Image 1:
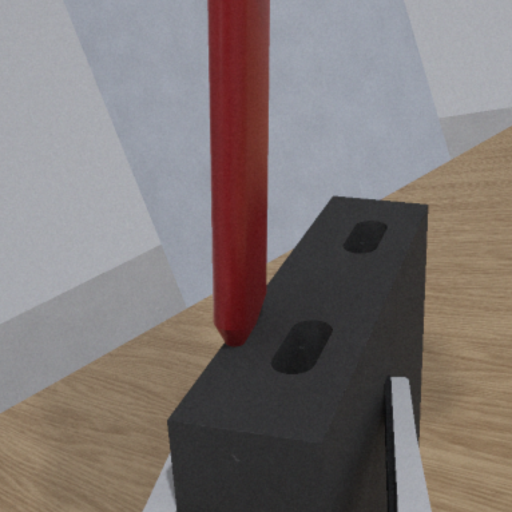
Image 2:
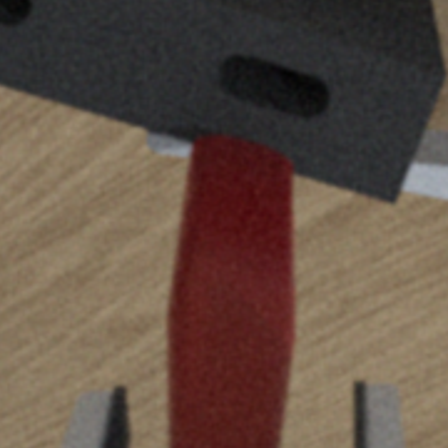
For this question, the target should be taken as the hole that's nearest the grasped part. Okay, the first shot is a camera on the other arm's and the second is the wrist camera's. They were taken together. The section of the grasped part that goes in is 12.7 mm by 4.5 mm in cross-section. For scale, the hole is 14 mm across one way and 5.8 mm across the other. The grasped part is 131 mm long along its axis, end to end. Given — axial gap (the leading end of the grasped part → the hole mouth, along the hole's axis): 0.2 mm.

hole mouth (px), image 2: (274, 86)
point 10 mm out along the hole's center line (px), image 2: (271, 120)
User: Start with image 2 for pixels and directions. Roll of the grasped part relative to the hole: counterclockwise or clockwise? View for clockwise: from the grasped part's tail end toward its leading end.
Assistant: counterclockwise
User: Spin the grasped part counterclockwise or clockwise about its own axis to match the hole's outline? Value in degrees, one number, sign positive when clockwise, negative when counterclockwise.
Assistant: +2
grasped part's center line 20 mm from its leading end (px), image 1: (240, 195)
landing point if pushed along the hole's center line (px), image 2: (242, 148)
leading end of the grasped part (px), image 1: (240, 332)
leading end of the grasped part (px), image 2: (242, 149)
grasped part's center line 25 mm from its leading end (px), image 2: (237, 236)
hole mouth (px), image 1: (302, 345)
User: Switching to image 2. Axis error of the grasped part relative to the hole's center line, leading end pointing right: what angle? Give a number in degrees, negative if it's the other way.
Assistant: -1
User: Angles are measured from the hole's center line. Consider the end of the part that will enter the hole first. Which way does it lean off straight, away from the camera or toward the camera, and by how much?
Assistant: Away from the camera, 3°
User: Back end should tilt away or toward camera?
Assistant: away
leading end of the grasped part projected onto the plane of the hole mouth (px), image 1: (241, 333)
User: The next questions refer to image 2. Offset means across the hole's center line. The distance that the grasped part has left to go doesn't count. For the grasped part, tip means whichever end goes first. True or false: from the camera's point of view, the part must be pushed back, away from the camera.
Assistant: False
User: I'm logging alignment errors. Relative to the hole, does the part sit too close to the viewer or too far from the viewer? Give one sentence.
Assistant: It sits too far from the viewer.
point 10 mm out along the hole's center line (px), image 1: (300, 278)
